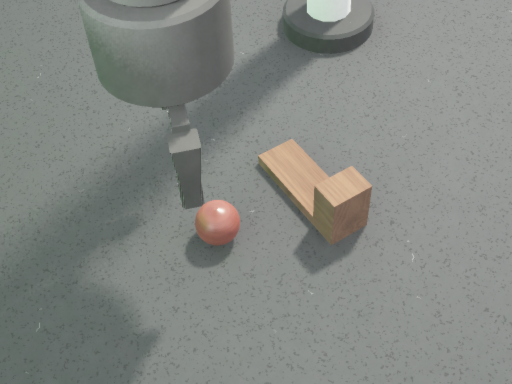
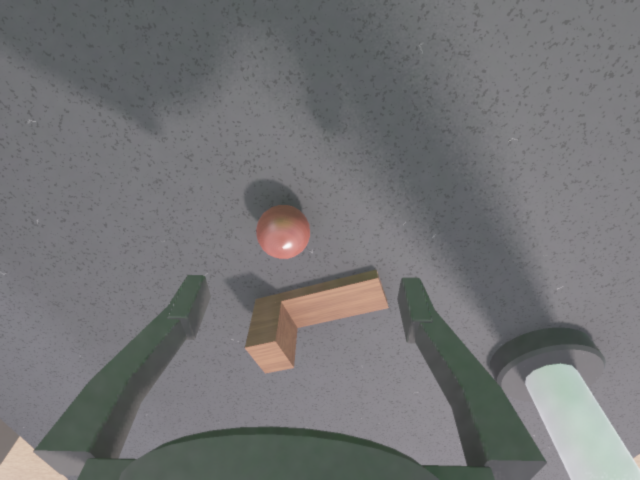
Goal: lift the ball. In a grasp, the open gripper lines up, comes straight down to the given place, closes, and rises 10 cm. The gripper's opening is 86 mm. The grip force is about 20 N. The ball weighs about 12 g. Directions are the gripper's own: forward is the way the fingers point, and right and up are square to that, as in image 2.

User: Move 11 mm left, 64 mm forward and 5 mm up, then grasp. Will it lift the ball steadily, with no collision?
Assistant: No.

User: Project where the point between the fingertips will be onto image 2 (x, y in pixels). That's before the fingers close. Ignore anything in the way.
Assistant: (290, 204)

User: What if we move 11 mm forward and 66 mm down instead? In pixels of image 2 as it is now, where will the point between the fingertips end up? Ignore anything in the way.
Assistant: (307, 352)

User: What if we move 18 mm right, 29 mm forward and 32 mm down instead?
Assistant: (339, 291)
